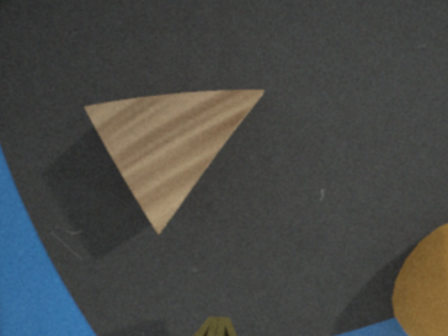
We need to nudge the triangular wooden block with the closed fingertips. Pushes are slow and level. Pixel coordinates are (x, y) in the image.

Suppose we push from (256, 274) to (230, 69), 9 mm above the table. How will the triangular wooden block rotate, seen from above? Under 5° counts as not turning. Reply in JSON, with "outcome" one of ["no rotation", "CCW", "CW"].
{"outcome": "CCW"}
